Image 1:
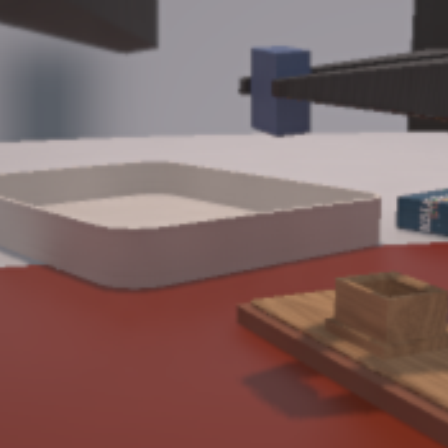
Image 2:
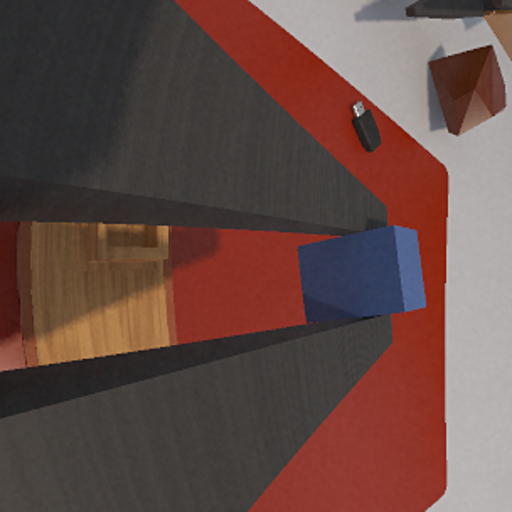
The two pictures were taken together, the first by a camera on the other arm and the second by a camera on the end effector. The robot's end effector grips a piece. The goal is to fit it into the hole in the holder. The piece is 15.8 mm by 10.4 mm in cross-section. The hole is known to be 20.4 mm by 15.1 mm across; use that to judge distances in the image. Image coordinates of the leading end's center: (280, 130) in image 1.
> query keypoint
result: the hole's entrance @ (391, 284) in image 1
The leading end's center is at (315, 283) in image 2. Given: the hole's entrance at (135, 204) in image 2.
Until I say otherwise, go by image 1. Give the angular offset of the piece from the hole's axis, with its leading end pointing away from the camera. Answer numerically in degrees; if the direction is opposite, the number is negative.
+7.8
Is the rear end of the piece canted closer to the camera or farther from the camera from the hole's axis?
Closer
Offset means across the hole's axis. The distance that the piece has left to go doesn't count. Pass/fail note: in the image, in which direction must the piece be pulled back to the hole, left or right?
Right
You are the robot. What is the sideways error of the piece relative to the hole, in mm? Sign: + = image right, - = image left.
-33 mm
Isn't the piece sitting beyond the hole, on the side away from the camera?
Yes
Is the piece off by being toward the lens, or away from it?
Away from the lens, 4 mm.
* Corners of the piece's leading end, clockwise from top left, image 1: (251, 128), (283, 124), (310, 133), (277, 137)
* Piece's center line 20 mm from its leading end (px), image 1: (279, 60)
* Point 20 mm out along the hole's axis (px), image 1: (394, 215)
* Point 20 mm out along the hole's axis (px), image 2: (166, 188)
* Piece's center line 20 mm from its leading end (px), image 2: (396, 270)
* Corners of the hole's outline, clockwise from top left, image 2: (114, 159), (163, 167), (158, 246), (108, 246)
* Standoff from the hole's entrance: 42 mm
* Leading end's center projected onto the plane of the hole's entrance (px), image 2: (213, 287)
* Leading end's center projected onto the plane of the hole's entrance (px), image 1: (276, 277)
